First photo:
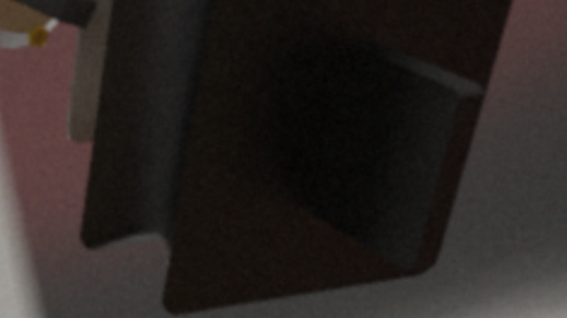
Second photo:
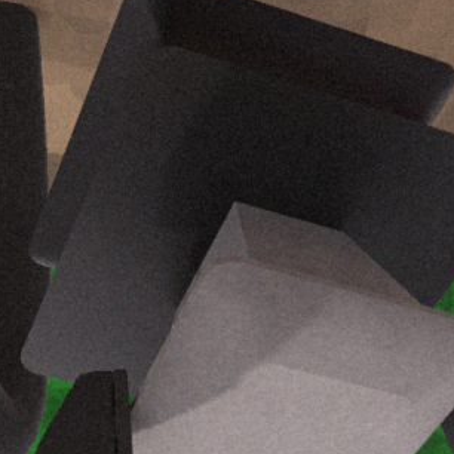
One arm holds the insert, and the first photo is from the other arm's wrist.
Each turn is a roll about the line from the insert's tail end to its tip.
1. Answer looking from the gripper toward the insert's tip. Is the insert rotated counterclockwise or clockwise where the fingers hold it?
clockwise

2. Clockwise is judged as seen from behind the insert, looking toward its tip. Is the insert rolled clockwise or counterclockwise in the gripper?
clockwise

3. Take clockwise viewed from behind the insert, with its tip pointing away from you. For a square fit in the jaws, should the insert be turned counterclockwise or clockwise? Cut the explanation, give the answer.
counterclockwise
